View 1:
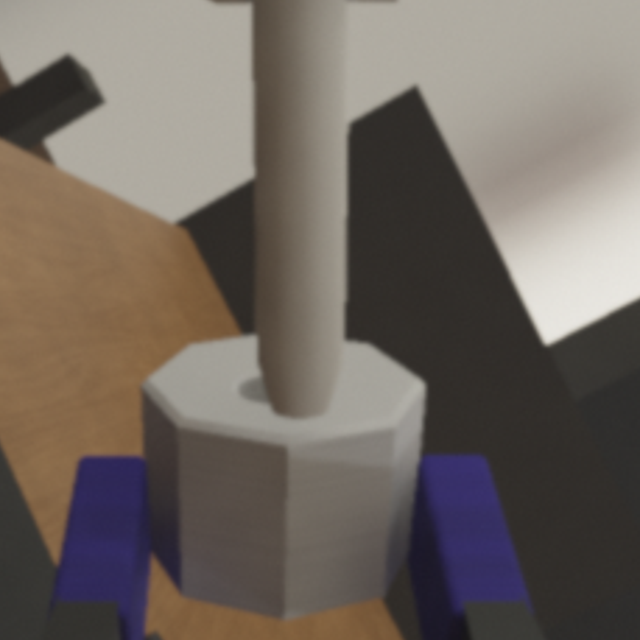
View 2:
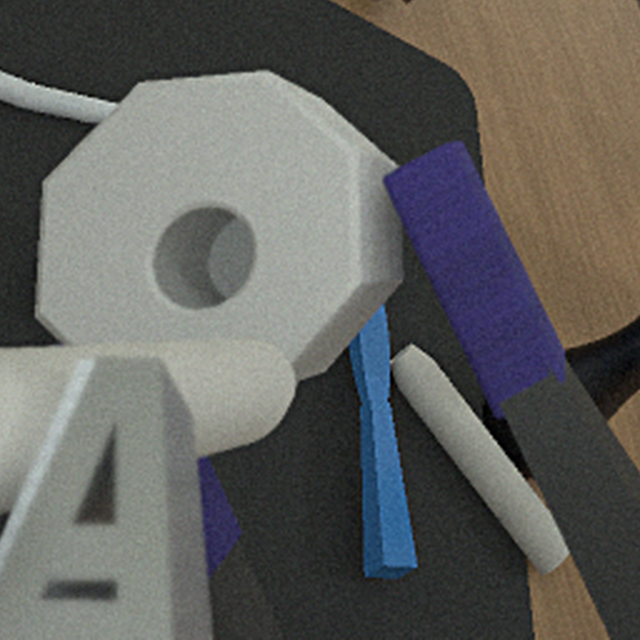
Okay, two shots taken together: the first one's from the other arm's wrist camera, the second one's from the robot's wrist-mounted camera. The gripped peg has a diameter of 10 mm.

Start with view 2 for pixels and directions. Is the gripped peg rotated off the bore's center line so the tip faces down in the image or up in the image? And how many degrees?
down, 2.7°
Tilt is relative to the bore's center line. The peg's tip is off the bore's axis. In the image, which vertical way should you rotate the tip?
Up
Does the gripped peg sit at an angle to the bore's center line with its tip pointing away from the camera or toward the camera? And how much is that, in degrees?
toward, 2.5°
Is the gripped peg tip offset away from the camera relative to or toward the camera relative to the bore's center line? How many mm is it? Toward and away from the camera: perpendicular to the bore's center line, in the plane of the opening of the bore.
toward, 7.4 mm
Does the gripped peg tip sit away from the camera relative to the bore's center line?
no
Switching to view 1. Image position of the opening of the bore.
x=278, y=386
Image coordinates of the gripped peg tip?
x=300, y=408
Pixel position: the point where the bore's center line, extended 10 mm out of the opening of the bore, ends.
x=280, y=312
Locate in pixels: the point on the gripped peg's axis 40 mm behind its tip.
x=300, y=40
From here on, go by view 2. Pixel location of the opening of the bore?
x=201, y=257
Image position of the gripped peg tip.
x=263, y=387
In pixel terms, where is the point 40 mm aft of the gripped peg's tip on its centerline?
x=69, y=418
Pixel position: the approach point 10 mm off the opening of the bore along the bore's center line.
x=166, y=257
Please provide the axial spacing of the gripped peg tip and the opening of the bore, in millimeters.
3.7 mm
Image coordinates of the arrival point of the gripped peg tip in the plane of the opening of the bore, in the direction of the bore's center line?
x=273, y=383
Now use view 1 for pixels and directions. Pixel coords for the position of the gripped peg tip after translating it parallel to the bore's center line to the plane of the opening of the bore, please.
x=299, y=437
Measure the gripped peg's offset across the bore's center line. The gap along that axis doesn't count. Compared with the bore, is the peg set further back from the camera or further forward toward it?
Further forward
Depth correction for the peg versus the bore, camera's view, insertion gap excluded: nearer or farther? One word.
farther
